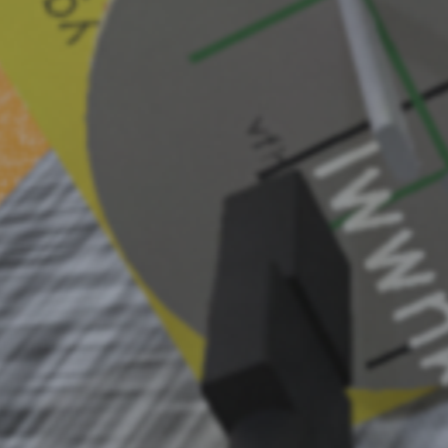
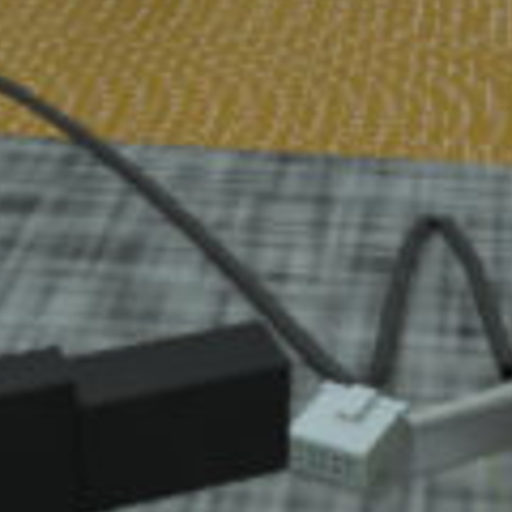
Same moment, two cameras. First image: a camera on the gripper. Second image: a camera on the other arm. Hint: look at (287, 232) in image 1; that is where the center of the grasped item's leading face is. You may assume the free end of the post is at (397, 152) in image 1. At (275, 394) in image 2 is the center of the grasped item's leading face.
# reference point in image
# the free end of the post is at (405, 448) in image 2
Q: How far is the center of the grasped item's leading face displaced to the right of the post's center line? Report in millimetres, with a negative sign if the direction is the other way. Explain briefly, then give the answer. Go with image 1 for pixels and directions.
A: Leading end at (287, 232), post at (397, 152)
Gap along the axis ≈ 7.3 mm
Pushed straight on, it lands at (283, 200)
Its miss has a component of 121.6 px to the left
Scale that way ≈ 9.55 px/mm
Offset = 121.6 / 9.55 = 12.7 mm
Answer: -12.7
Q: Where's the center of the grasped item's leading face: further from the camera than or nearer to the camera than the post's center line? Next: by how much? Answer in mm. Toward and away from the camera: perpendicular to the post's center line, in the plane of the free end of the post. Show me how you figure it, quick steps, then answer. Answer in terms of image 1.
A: Image 1: leading end at (287, 232), post at (397, 152)
Image 2: leading end at (275, 394), post at (405, 448)
Let g be the gap along the axis, d the offset away from image 1's camera, and s the offset to the right in image 1
s ≈ -12.7 mm
In image 1 it looks 4.7 mm out along the axis: 0.44 g + 0.9 d + 0.07 s = 4.7
In image 2 it looks 10.8 mm out along the axis: 0.9 g + 0.36 d - 0.26 s = 10.8
Solving: g = 7.3 mm, d = 2.7 mm
Answer: further, 2.7 mm
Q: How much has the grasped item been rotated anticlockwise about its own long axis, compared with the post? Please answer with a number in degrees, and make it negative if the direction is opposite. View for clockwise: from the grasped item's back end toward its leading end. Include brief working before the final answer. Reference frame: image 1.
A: Across its leading end, its midline runs from (249, 247) to (326, 216)
Matched to the post, that would run from (249, 248) to (326, 216)
So it's rolled about 1° clockwise
Answer: -1
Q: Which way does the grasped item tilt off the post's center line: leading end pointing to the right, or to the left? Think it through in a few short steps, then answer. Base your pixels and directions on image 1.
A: Leading end at (287, 232)
30 mm back along its center line: (280, 404)
If it were straight, that would be at (310, 393)
The difference has a component of 31.9 px to the left
At about 11.54 px/mm, that's 31.9 / 11.54 = 2.8 mm
Its back end leans asin(2.8 / 30) = 5° that way, so its leading end points to the right
Answer: right
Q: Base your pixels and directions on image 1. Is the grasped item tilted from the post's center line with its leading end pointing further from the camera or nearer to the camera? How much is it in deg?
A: nearer, 1°
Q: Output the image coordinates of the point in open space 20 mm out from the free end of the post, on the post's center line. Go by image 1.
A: (423, 242)
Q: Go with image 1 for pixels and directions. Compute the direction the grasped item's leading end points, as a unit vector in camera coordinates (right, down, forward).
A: [0.04, -0.46, 0.89]
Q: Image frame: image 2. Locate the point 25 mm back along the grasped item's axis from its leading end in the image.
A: (27, 447)
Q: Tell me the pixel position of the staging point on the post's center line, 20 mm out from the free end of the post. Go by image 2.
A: (216, 507)
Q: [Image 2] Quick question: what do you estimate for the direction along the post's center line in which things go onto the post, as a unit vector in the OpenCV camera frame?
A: [0.87, -0.19, 0.45]
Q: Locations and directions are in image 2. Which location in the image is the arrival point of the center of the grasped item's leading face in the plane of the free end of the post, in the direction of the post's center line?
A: (339, 376)
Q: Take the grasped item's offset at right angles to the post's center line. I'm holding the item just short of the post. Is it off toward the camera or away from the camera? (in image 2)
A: It's off away from the camera.
